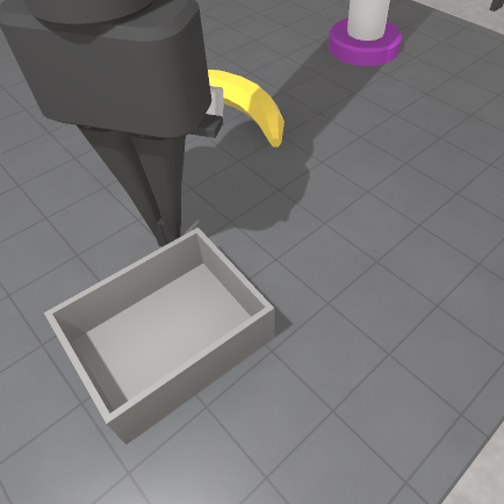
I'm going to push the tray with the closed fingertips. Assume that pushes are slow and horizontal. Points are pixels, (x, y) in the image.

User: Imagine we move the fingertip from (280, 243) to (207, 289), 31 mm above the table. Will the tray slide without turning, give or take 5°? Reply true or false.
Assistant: true
